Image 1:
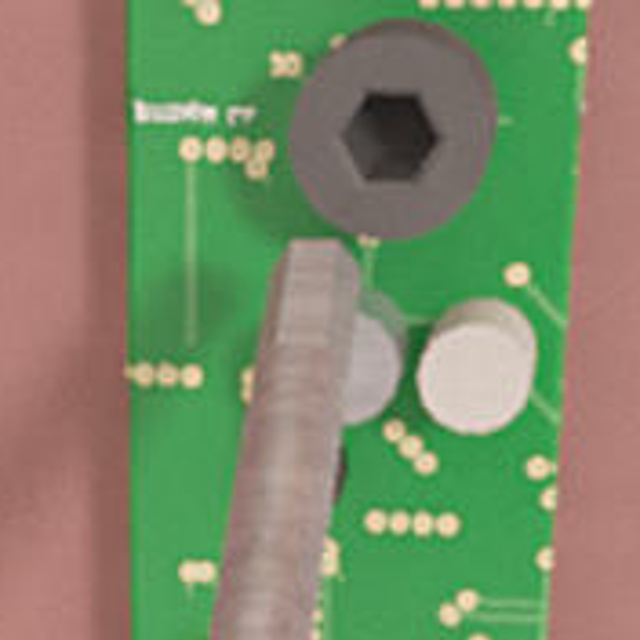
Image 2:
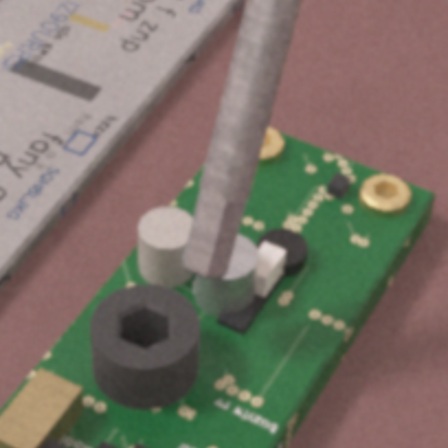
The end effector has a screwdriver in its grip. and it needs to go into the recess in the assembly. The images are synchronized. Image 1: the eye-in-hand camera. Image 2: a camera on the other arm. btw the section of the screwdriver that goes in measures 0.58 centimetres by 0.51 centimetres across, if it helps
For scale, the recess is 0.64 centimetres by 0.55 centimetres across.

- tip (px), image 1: [317, 267]
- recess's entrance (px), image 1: [389, 139]
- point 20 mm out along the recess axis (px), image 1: [354, 201]
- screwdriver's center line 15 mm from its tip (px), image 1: [292, 433]
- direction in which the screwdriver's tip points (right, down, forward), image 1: [0.16, -0.80, 0.57]
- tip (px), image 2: [203, 269]
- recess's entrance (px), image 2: [145, 325]
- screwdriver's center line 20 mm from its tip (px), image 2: [246, 109]
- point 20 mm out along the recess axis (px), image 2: [143, 206]
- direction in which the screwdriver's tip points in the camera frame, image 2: [-0.25, 0.90, 0.35]
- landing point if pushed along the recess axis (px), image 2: [203, 298]
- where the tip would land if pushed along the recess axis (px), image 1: [327, 249]

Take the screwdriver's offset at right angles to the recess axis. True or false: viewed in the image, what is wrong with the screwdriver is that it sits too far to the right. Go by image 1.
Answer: False

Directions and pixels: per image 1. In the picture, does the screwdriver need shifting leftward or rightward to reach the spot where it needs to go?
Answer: It needs shifting rightward.

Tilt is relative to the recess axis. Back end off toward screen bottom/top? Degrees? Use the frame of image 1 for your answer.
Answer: Toward screen bottom, 28°

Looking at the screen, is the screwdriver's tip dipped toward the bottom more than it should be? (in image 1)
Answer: No

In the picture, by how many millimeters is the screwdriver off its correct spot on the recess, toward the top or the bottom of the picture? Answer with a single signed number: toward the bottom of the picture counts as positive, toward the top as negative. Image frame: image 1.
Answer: +7.2 mm

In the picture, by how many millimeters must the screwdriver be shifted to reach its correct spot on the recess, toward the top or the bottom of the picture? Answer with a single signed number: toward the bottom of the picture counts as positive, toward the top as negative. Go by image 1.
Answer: -7.2 mm

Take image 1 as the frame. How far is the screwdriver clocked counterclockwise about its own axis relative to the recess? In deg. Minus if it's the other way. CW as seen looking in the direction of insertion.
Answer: 0

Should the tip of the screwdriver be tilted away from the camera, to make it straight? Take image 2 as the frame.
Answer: Yes

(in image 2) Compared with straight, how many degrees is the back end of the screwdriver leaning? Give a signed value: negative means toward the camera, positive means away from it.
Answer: +25°

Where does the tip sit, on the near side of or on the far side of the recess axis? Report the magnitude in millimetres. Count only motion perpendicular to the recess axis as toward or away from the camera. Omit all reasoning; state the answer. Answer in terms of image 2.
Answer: far side, 4.3 mm

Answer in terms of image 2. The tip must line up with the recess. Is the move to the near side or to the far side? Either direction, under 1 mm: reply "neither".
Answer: near side
